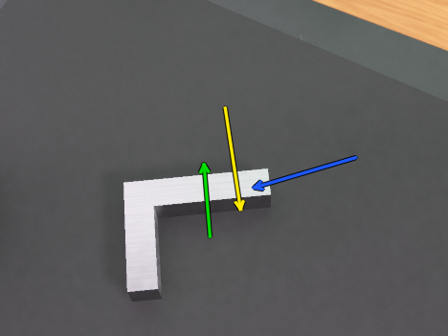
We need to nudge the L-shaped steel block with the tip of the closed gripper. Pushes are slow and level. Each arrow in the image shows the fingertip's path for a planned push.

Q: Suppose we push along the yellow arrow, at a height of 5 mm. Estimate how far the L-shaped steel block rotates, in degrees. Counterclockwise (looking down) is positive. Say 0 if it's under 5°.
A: -27

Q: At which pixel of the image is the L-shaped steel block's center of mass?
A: (178, 216)

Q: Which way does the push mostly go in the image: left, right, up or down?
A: down

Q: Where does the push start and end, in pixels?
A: From (225, 107) to (240, 209)
